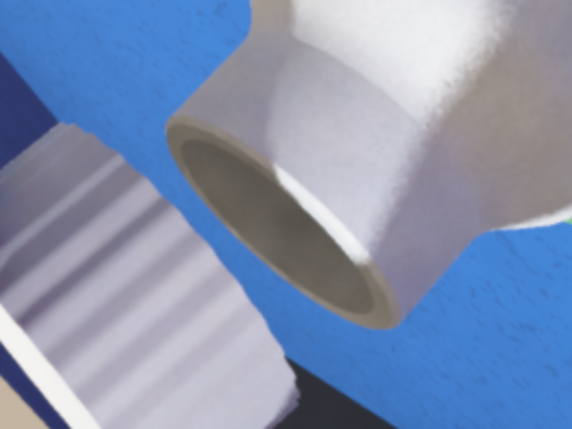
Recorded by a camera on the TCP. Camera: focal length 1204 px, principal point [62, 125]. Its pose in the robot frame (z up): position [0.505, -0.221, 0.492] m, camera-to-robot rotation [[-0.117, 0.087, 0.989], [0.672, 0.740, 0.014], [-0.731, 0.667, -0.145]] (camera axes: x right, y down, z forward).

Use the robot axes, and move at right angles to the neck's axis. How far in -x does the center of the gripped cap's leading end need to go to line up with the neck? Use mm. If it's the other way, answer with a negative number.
-1

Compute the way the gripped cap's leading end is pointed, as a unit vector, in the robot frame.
[0.06, 0.07, -1.00]

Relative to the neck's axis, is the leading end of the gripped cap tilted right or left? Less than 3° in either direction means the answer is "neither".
right

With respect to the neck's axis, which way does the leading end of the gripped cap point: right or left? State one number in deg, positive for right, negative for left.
+6

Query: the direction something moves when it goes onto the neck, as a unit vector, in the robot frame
[0.05, -0.05, -1.00]

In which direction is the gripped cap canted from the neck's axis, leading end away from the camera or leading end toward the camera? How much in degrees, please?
away, 2°

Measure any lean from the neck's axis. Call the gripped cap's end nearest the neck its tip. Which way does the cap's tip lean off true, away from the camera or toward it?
Away

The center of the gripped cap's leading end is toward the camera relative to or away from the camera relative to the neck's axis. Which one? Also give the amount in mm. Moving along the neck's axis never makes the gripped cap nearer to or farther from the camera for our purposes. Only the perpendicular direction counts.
toward, 3 mm

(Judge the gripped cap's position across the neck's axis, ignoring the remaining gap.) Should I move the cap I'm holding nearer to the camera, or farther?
I should move it farther.

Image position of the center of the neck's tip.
[273, 227]

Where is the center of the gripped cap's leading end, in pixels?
[170, 265]

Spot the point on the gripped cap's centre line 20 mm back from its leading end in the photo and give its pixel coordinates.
[54, 363]

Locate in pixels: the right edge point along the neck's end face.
[384, 328]

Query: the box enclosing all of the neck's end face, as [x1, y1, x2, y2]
[166, 124, 390, 328]

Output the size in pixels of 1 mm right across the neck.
7.5

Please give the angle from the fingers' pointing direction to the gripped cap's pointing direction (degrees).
67°

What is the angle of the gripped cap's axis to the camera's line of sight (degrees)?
79°

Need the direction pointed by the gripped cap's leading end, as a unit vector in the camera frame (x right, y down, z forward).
[0.77, -0.61, 0.20]

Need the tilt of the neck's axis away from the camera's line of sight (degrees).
75°

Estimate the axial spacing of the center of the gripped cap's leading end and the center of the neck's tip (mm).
14 mm

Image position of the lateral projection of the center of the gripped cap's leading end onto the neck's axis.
[205, 302]

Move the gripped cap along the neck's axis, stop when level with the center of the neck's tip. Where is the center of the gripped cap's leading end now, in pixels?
[240, 190]
